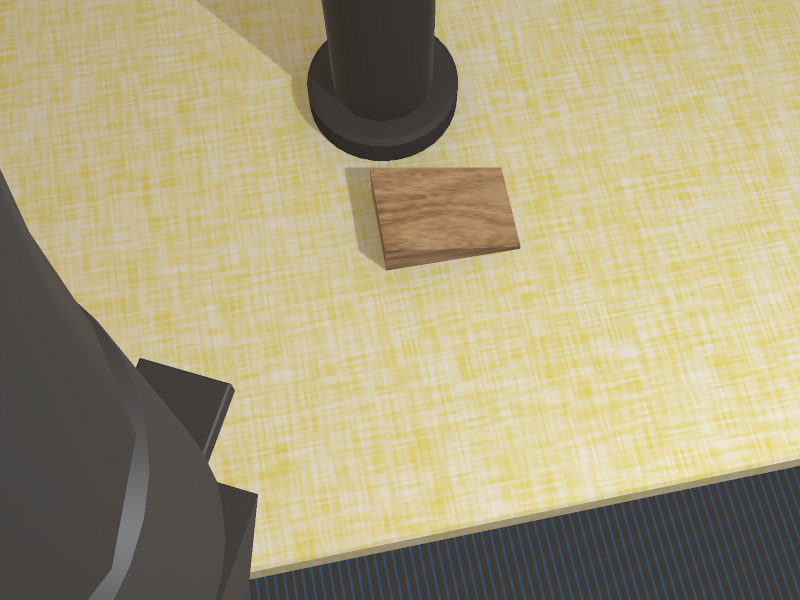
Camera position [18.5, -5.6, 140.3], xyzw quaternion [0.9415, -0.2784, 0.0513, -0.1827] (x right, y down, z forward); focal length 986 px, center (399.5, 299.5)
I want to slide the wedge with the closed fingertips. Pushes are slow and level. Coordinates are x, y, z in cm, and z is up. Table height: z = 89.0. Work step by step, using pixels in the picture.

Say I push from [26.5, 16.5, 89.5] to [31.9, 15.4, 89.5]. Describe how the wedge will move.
Center of mass: [427, 215]
Path: [311, 259] to [402, 226]
The line of the push goes through the center of mass.
That leaves almost no lever to turn it.
Answer: It slides along with almost no turn.
